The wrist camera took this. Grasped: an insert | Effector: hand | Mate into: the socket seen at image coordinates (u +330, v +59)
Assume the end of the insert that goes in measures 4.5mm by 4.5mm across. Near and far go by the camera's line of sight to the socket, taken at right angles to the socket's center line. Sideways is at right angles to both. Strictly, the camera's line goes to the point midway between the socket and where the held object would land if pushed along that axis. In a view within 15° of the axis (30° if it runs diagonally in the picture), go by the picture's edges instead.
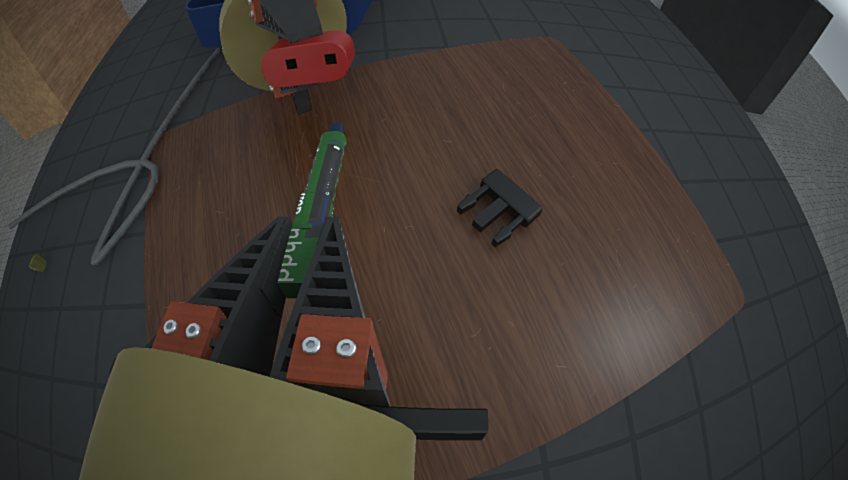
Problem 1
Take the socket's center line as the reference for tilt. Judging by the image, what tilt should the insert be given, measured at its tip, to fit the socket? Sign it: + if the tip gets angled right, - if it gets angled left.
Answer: 2°

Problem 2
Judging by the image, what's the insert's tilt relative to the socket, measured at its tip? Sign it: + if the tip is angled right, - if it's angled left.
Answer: -2°

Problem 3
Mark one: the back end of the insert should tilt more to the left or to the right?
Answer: left

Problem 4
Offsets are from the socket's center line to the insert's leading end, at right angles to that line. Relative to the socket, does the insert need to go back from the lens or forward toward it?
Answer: Forward toward the lens, 31.0 mm.

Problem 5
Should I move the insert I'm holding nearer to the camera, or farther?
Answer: I should move it nearer.

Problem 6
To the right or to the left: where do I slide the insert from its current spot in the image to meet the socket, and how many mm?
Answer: To the left, 15.8 mm

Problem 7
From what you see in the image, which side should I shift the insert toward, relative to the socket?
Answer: The left

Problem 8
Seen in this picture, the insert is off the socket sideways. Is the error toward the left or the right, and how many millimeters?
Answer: Toward the right, 15.8 mm
